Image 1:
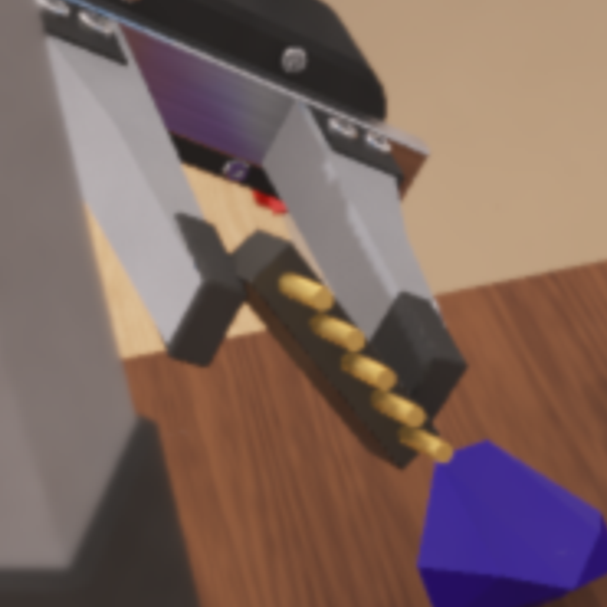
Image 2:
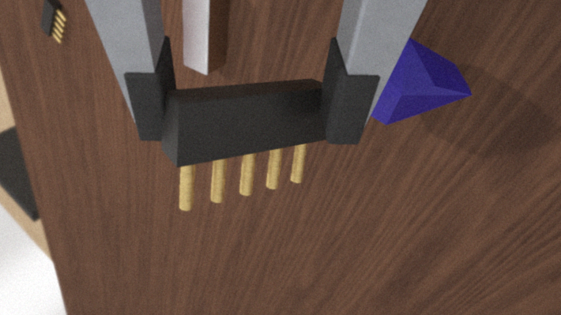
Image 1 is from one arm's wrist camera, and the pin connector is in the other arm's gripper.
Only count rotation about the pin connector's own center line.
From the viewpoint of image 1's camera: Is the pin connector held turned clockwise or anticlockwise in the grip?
Clockwise
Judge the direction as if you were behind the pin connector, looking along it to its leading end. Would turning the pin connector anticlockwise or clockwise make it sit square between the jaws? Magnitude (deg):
Clockwise, 31 degrees
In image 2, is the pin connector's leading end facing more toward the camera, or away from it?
Away
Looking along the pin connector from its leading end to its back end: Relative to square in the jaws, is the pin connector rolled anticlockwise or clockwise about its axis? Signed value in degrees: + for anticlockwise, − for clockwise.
-31
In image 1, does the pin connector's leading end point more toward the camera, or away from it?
Toward
